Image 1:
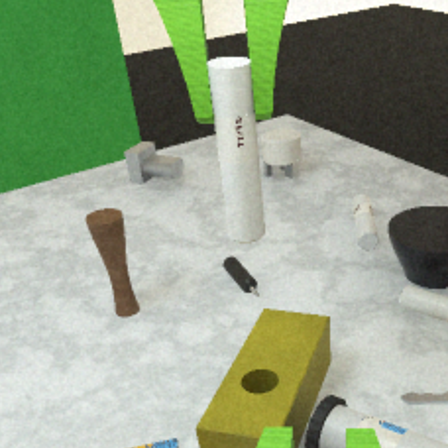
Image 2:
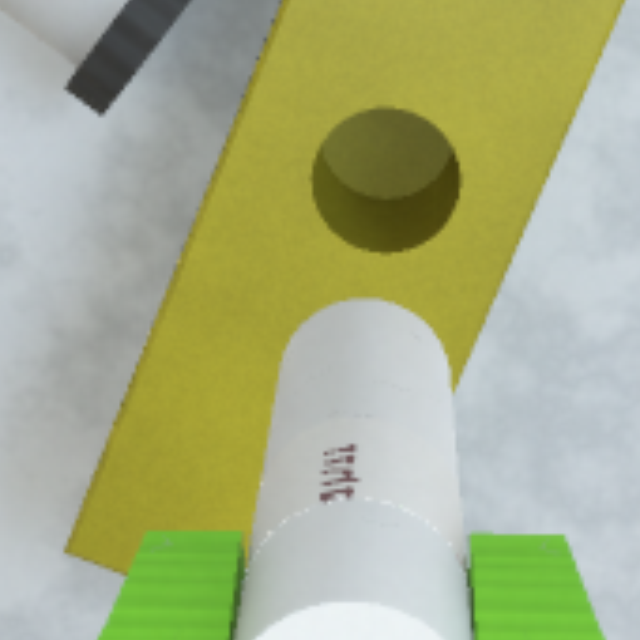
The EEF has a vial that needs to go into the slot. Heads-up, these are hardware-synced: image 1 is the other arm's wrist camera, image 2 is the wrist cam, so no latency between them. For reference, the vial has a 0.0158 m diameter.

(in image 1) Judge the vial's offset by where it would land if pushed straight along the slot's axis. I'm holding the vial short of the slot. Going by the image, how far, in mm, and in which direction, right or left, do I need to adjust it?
2 mm, left
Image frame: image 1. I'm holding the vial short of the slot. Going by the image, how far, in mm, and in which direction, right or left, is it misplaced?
2 mm, right
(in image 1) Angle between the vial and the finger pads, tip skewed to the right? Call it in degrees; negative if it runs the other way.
0
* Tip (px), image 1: (247, 234)
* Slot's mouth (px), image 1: (259, 381)
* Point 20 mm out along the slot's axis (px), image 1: (256, 350)
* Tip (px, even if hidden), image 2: (364, 377)
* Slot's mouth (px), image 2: (386, 181)
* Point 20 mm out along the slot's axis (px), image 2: (385, 217)
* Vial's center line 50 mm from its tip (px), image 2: (355, 590)
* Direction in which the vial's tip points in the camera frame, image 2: [0.01, -0.25, 0.97]
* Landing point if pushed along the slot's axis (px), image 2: (373, 182)
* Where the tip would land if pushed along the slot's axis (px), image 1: (263, 380)
